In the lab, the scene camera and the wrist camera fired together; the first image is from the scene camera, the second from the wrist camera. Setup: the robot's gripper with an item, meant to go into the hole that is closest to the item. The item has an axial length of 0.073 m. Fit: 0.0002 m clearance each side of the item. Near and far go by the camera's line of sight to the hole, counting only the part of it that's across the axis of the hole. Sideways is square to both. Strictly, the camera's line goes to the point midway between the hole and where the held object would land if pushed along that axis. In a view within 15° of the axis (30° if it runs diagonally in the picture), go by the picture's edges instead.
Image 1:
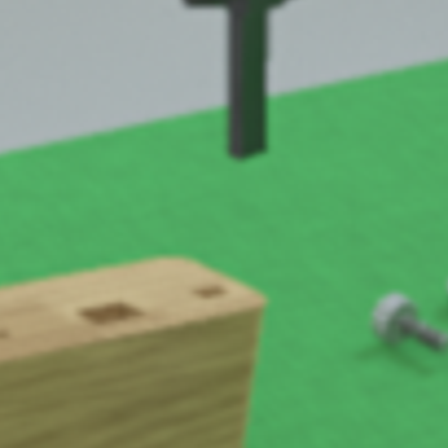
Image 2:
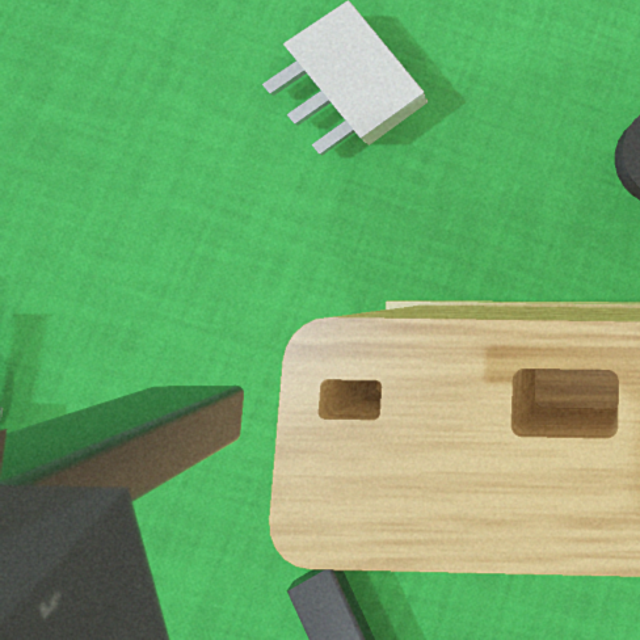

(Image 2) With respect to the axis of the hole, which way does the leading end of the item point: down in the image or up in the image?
up
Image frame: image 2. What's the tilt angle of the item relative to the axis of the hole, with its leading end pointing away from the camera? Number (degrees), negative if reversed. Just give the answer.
9
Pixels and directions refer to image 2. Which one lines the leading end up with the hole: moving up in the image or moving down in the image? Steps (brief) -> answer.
Leading end at [193, 414], hole at [350, 399]
Gap along the axis ≈ 52.1 mm
Pushed straight in, it lands at [348, 366]
Its miss has a component of 32.3 px up in the image
Scale that way ≈ 4.73 px/mm
Offset = 32.3 / 4.73 = 6.8 mm
Answer: down
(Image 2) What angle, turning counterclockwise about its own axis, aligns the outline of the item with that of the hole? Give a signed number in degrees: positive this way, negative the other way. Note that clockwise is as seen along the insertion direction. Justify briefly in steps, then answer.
Across its leading end, its midline runs from [190, 443] to [196, 385]
Matched to the hole, that would run from [190, 443] to [196, 385]
So it's rolled about 0°
Answer: 0
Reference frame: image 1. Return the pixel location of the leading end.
[247, 153]
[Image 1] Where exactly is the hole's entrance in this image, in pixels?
[211, 292]
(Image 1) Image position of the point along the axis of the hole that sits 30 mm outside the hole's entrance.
[222, 210]
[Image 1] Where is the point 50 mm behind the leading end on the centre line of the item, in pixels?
[248, 8]
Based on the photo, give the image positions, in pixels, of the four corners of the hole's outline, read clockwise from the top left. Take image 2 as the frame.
[320, 378], [382, 380], [379, 420], [317, 419]
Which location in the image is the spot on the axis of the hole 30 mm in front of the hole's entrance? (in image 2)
[277, 430]
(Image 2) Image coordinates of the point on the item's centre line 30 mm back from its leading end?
[51, 476]
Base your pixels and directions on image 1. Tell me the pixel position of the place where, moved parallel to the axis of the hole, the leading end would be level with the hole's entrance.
[226, 298]
